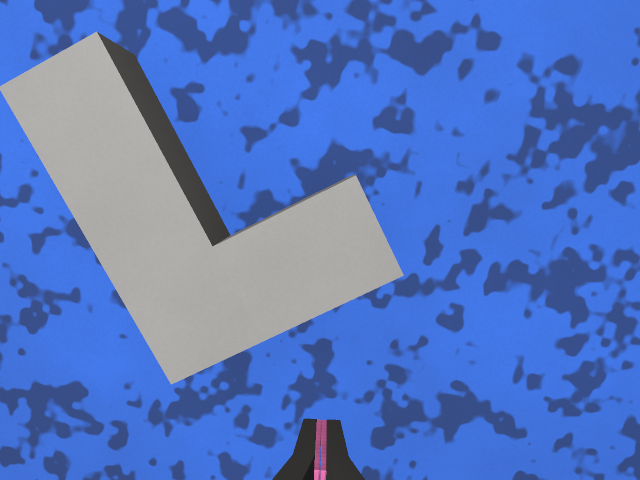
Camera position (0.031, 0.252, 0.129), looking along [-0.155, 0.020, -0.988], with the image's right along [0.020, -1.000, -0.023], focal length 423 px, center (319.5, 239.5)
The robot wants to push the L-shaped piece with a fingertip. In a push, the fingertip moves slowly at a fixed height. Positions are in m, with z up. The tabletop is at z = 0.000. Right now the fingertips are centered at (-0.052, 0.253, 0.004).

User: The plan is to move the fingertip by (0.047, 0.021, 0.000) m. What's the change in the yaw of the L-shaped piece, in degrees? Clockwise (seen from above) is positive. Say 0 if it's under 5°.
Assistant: 0
